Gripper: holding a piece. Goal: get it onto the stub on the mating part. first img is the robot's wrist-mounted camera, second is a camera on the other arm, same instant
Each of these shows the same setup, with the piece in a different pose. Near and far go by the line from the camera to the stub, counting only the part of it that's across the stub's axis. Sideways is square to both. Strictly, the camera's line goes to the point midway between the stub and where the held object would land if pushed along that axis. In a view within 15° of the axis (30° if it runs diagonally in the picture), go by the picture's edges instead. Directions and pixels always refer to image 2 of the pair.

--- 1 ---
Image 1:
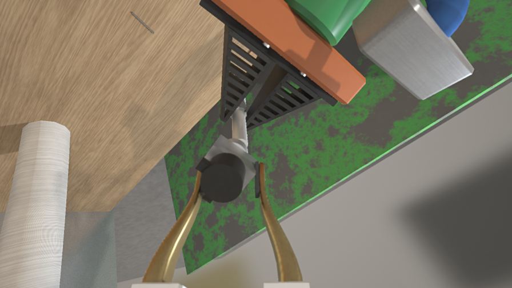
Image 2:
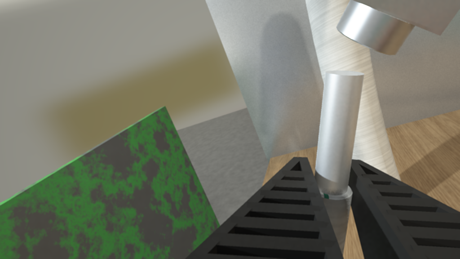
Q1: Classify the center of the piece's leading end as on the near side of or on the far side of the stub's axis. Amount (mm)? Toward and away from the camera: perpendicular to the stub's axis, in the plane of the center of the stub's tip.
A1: Far side, 2.0 mm
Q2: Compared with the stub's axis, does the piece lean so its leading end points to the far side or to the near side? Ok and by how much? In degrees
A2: Far side, 8 degrees
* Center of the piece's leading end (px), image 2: [365, 40]
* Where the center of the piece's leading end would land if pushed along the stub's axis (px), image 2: [360, 72]
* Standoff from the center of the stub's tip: 9.0 mm

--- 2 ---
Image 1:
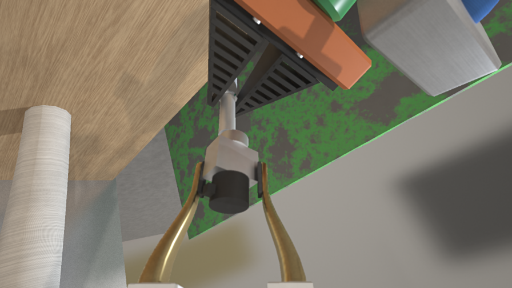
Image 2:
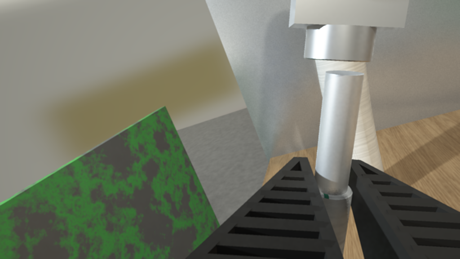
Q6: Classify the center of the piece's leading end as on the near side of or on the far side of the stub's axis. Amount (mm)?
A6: Near side, 3.4 mm
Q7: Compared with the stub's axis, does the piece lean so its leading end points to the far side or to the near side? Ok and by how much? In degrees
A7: Near side, 4 degrees
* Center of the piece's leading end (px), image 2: [336, 60]
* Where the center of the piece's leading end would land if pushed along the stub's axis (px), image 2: [335, 73]
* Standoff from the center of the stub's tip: 3.8 mm

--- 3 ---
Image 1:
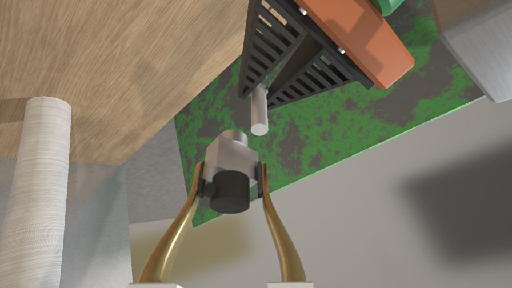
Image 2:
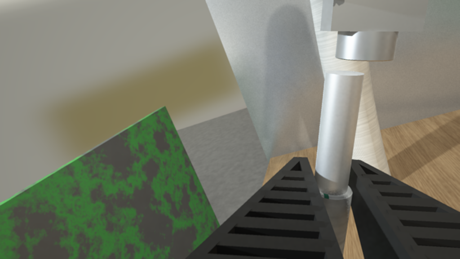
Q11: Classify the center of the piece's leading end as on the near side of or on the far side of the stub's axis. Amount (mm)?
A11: Far side, 16.3 mm
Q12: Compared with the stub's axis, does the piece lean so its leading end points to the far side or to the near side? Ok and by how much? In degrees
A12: Far side, 1 degree
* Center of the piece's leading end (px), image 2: [363, 58]
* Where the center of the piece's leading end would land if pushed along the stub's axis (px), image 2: [362, 67]
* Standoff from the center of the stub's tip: 3.0 mm

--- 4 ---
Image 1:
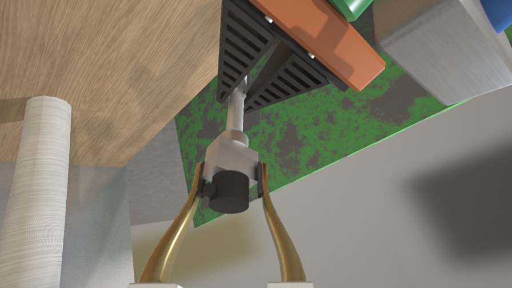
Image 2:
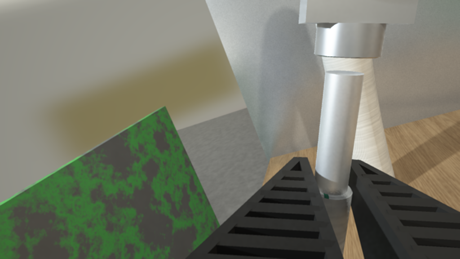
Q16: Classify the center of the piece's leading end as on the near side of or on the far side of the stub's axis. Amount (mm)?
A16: 0.0 mm
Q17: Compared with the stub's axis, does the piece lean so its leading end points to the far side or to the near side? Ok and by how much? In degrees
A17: 0 degrees
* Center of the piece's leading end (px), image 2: [346, 55]
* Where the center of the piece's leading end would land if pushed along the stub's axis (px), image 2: [344, 72]
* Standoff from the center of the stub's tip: 4.9 mm

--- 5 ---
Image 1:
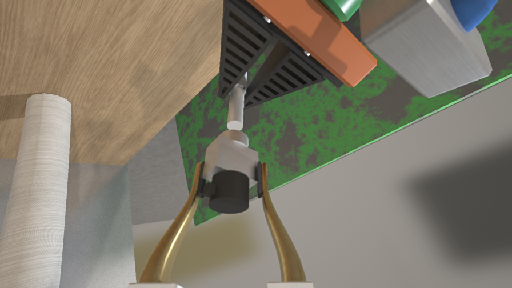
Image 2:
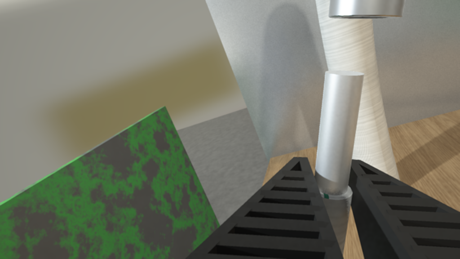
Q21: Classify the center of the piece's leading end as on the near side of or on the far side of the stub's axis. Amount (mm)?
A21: Near side, 2.6 mm
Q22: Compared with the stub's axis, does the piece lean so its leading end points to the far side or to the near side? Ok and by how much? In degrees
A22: 0 degrees
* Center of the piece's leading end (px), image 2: [363, 17]
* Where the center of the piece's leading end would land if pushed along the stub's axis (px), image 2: [355, 74]
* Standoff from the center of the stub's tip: 15.0 mm

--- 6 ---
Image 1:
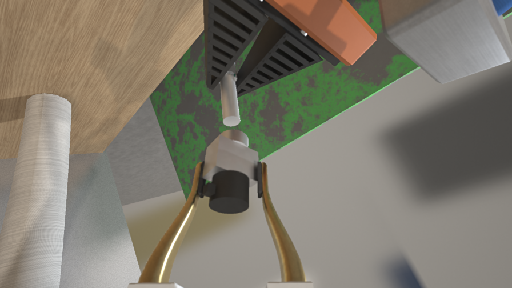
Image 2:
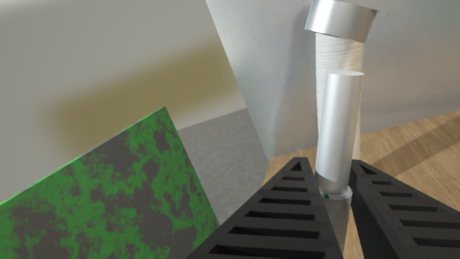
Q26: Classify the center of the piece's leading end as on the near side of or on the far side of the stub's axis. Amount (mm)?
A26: Far side, 3.1 mm
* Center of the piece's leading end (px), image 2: [334, 36]
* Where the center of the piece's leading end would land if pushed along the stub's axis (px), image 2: [330, 70]
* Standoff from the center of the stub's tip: 10.0 mm
